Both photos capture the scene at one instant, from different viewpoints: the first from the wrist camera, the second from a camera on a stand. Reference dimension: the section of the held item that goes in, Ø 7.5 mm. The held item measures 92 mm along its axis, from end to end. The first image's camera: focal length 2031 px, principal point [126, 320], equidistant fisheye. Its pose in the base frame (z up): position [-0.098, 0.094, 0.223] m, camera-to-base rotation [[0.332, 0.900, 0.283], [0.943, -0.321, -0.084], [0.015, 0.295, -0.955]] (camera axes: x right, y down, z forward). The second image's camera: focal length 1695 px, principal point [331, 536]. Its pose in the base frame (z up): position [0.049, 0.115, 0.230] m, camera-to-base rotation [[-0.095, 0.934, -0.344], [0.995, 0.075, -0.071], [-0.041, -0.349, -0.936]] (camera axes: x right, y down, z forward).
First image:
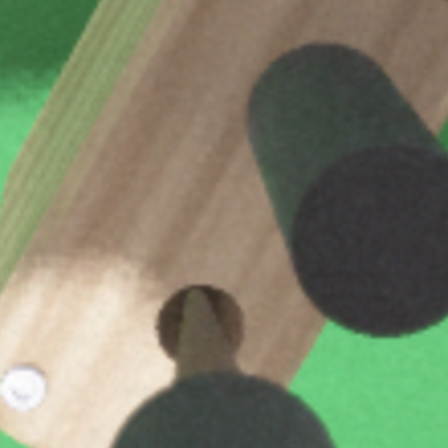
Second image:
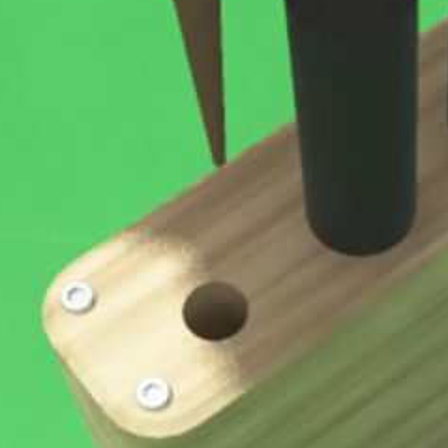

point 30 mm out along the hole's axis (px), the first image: [220, 447]
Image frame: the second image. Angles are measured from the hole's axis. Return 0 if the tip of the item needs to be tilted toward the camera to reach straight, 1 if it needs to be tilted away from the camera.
1
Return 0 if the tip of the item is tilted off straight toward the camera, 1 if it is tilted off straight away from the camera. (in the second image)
0
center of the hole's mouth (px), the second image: [215, 311]
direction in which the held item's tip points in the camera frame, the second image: [0.03, 0.42, 0.91]
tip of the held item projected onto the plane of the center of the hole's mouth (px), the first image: [185, 236]
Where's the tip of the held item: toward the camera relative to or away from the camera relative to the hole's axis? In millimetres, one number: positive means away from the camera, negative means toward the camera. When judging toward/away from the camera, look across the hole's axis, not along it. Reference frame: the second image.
8
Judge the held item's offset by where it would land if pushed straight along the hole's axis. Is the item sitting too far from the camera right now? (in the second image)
Yes
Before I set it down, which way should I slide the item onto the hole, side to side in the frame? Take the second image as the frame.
Left
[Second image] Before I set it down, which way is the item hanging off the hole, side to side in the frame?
Right
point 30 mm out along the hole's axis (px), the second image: [184, 172]
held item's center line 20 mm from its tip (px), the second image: [202, 36]
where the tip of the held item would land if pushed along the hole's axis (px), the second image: [235, 249]
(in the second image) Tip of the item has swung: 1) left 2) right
1
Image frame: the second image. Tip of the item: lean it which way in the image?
Right
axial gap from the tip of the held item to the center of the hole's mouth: 19 mm
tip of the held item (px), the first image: [196, 298]
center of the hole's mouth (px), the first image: [200, 327]
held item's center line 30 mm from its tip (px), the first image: [209, 397]
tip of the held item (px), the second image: [219, 161]
